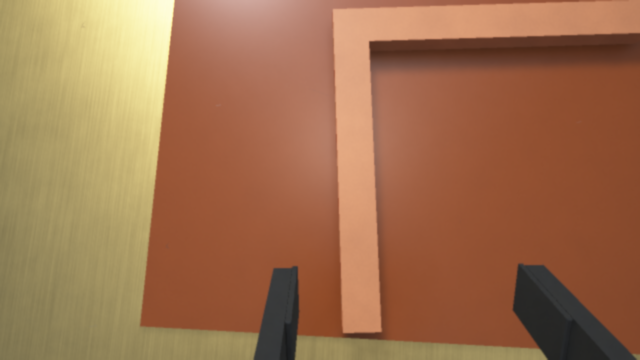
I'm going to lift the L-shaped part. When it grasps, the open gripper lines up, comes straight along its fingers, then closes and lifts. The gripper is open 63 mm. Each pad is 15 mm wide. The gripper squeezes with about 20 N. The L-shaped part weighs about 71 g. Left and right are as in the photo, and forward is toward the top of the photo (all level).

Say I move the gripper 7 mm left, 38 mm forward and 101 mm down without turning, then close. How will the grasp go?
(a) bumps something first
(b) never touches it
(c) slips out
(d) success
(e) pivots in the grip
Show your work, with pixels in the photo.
Open fingertips: (298, 197) and (419, 196)
Their height above the table: 6 mm
Way in: clear.
The fingers overlap it by 11 mm from their tips.
Width at the pads: 18 mm
Once gripped, the pads press on it head-on.
Weight: about 71 g
Center of mass: (426, 98)
The pads can hold that.
Answer: d

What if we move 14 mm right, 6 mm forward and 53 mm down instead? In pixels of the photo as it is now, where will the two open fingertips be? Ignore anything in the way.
(340, 263) and (494, 261)

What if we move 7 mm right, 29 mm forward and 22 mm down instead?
(322, 199) and (504, 197)
